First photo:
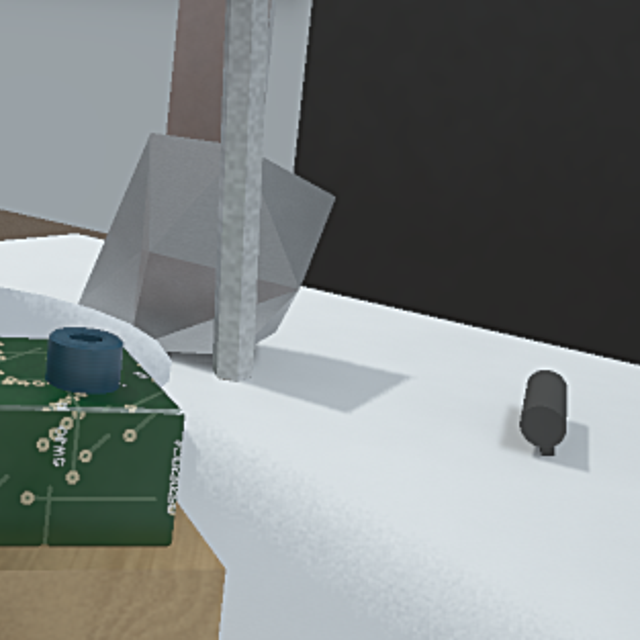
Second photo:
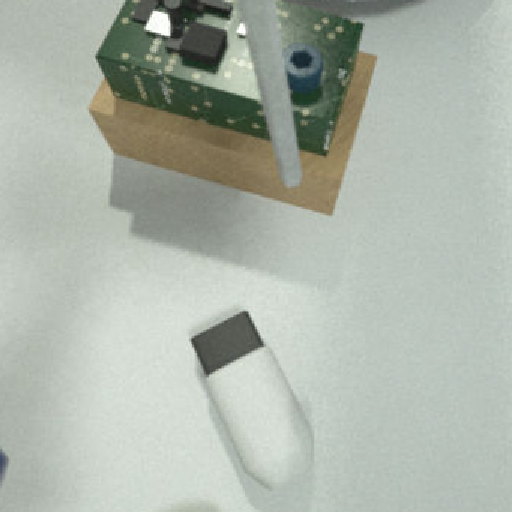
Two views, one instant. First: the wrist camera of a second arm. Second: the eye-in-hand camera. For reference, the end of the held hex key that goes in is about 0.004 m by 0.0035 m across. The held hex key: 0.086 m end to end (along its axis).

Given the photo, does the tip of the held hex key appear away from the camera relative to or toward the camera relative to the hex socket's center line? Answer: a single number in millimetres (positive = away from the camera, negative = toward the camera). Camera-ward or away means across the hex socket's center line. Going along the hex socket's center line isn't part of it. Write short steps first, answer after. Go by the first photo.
The first photo: leading end at (232, 375), hex socket at (86, 336)
The second photo: leading end at (291, 178), hex socket at (301, 59)
Let g be the gap along the axis, d the offset away from the first photo's camera, and s the offset to the right in the first photo
s ≈ 16.2 mm
In the first photo it looks -2.3 mm out along the axis: 0.97 g + 0.26 d - 0.02 s = -2.3
In the second photo it looks -0.5 mm across the axis (right is positive): 0.53 d + 0.85 s = -0.5
Solving: g = 5.2 mm, d = -26.9 mm
Answer: -26.9
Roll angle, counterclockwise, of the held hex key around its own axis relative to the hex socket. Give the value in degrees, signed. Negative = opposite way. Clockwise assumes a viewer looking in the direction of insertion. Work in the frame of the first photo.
-7
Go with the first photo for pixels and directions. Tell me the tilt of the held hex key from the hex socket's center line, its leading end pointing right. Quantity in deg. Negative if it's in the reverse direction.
4
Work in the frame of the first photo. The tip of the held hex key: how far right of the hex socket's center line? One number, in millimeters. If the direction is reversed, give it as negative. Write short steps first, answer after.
Leading end at (232, 375), hex socket at (86, 336)
Gap along the axis ≈ 5.1 mm
Pushed straight in, it lands at (226, 426)
Its miss has a component of 146.2 px right
Scale that way ≈ 9.01 px/mm
Offset = 146.2 / 9.01 = 16.2 mm
Answer: 16.2
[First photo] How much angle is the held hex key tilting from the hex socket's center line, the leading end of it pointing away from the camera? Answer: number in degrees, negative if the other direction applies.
5
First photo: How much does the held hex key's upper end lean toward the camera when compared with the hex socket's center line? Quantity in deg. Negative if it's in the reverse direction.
5
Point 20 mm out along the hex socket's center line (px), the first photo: (101, 179)
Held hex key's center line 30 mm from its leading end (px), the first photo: (244, 67)
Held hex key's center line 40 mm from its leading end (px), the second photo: (265, 48)
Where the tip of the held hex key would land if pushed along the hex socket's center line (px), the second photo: (291, 189)
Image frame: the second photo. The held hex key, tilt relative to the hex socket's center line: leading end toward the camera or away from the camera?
Away
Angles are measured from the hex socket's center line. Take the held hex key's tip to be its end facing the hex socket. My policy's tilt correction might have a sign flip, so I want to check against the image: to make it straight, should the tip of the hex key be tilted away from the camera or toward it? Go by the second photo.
The tip should be tilted toward the camera.
